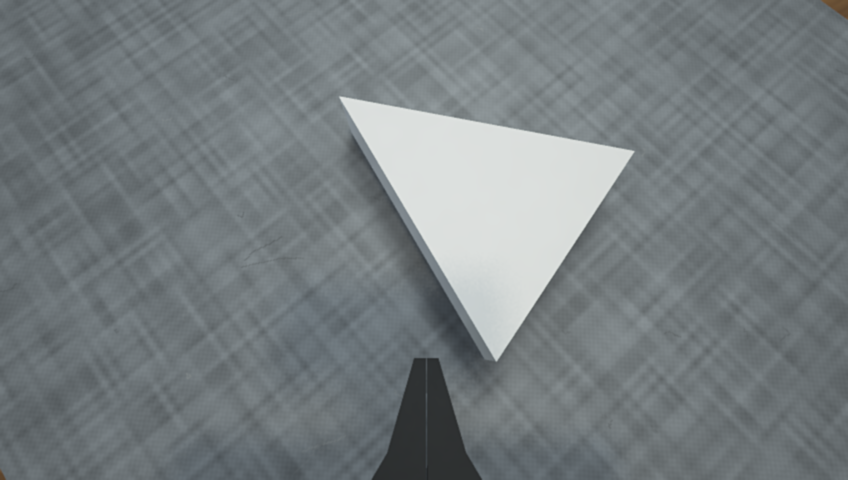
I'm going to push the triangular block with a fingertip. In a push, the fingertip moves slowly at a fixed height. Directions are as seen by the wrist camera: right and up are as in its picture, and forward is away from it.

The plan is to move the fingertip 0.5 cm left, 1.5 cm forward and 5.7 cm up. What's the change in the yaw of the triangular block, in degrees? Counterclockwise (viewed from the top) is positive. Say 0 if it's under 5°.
-16

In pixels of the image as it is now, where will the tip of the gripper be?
[411, 181]

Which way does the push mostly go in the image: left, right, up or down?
up

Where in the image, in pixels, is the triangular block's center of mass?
[482, 207]

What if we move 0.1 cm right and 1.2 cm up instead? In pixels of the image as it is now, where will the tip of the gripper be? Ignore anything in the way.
[430, 335]

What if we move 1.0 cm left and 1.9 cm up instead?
[391, 311]

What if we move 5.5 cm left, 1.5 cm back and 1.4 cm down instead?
[196, 459]

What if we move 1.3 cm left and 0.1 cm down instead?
[379, 386]
